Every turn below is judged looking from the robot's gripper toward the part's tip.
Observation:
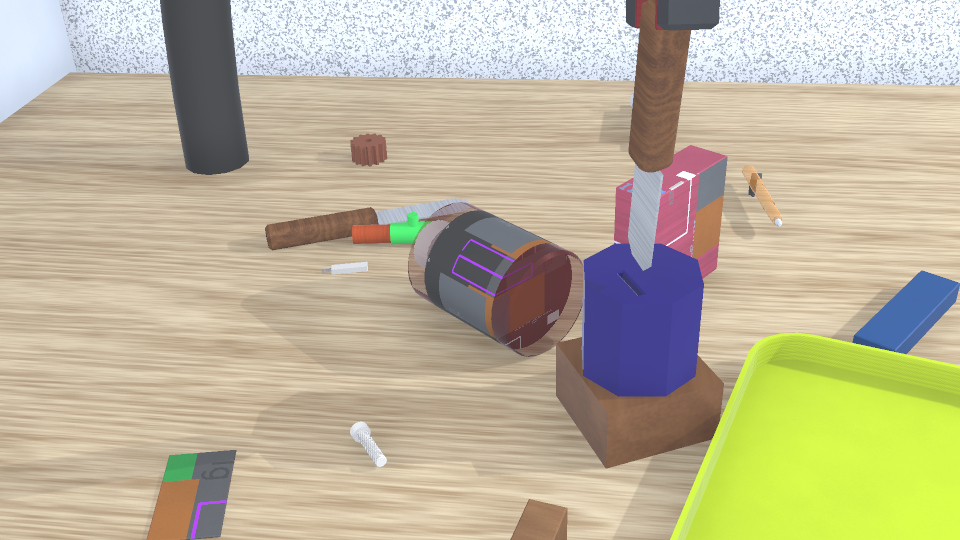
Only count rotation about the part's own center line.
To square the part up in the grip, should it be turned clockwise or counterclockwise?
Clockwise
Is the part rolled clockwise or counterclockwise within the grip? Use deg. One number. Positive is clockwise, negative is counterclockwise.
-10.6
